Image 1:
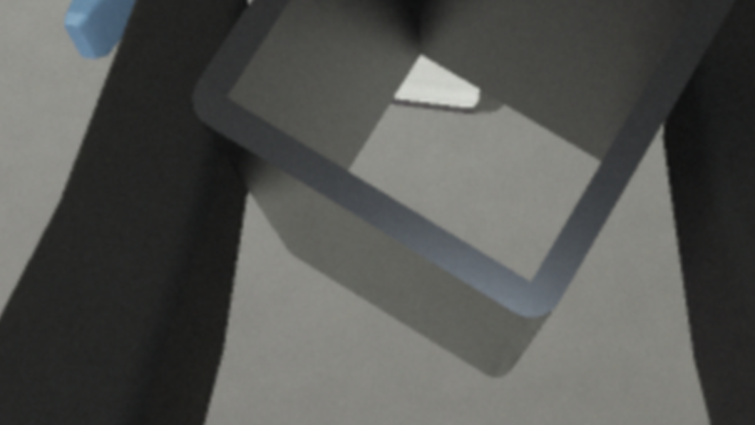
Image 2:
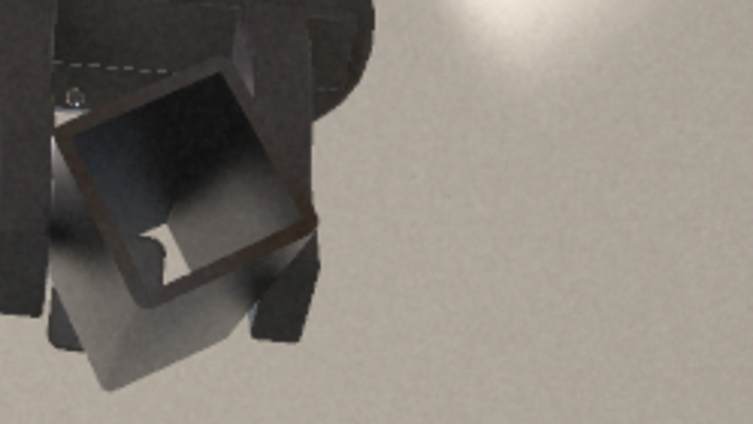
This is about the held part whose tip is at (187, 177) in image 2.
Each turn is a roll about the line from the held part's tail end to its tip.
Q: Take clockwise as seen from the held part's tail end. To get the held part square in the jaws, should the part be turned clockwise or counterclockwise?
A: counterclockwise
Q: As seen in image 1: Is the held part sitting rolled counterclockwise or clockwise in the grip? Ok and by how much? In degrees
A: 30° clockwise
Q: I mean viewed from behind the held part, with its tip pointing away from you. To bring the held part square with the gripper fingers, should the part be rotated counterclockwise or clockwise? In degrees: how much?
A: 30° counterclockwise
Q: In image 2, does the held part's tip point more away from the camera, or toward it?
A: toward
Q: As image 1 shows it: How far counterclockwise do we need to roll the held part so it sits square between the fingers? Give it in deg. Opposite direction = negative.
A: 30
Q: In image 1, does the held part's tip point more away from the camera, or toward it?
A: away
